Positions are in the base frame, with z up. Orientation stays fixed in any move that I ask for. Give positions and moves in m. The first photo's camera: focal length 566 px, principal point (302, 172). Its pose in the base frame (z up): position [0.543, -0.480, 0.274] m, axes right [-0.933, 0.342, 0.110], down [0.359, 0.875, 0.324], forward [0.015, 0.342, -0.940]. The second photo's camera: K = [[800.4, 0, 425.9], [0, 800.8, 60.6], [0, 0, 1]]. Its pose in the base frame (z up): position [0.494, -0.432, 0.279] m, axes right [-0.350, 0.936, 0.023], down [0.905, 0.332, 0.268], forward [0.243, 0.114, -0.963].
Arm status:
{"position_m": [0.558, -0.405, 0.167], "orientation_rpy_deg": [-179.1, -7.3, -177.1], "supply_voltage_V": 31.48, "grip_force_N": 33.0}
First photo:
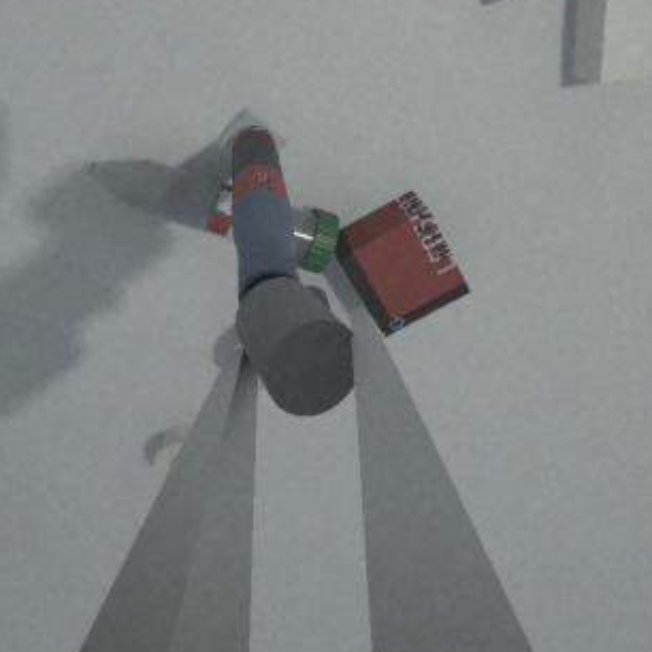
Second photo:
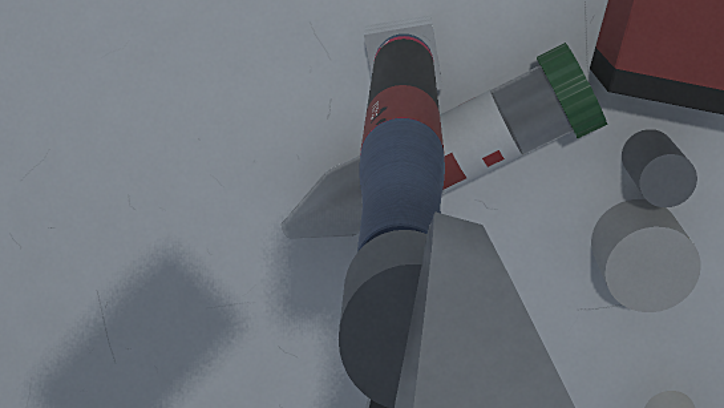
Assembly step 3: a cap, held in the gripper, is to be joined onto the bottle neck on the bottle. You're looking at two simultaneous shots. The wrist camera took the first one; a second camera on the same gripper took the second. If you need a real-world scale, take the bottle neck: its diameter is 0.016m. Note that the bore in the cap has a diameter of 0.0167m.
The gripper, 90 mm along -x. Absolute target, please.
[0.468, -0.405, 0.167]
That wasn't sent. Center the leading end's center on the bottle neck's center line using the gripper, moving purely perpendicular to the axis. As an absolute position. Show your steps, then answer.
Now at [0.558, -0.405, 0.167]
Move by [0.001, 0.000, 0.000]
x: 0.558 + 0.001 = 0.559
y: -0.405 + 0.000 = -0.405
z: 0.167 + 0.000 = 0.167
Final answer: [0.559, -0.405, 0.167]
